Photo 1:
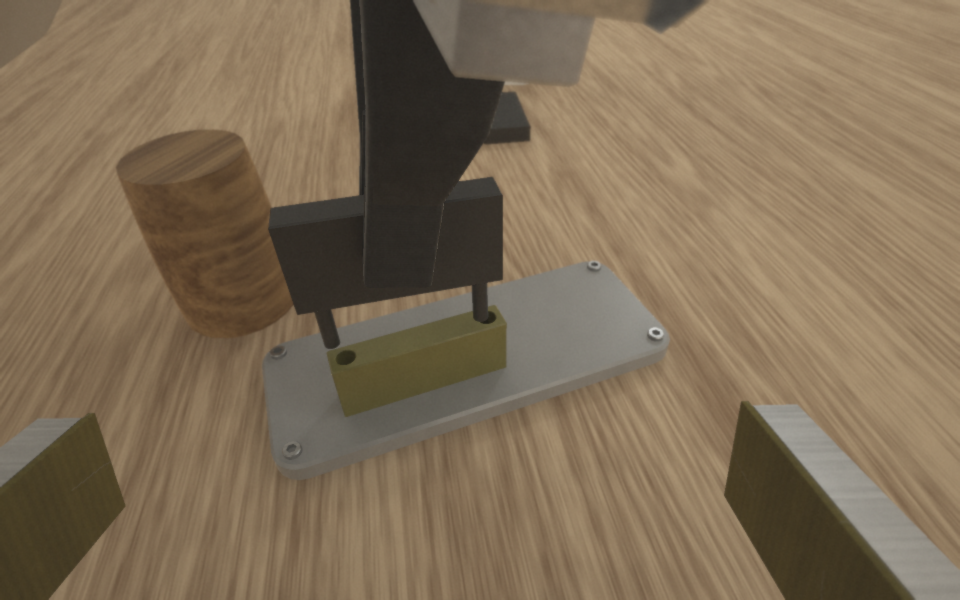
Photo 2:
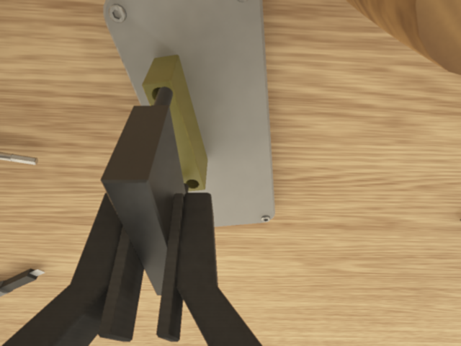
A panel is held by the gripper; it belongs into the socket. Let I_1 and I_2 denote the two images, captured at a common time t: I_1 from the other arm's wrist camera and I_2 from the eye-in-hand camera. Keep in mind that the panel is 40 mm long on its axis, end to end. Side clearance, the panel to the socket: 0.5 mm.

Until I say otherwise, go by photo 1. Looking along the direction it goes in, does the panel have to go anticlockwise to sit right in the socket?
Yes
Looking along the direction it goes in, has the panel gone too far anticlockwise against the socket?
No
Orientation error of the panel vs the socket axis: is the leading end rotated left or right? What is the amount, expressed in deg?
0 deg
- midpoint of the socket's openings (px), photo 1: (418, 336)
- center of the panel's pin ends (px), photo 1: (408, 331)
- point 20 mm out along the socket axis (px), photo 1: (409, 278)
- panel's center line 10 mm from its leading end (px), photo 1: (403, 303)
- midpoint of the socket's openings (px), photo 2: (178, 146)
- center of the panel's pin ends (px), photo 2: (176, 145)
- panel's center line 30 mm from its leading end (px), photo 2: (160, 219)
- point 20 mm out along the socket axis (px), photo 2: (170, 189)
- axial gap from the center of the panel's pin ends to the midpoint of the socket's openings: 2.7 mm
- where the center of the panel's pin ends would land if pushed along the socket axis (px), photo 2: (177, 140)
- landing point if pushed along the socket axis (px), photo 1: (409, 338)
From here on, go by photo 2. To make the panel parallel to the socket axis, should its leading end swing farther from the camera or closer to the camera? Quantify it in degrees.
0 deg
